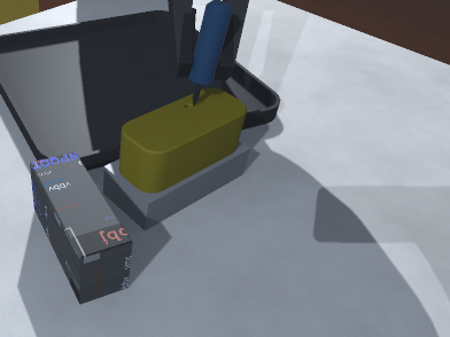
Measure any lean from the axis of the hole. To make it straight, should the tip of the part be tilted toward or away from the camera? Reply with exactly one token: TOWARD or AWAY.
AWAY
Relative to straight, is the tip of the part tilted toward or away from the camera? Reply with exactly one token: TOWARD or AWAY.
TOWARD
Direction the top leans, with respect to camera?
Away from the camera.
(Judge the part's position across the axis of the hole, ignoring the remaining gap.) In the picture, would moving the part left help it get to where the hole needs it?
Yes
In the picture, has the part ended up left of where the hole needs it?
No
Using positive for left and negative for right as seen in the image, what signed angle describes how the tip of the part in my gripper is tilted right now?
4°
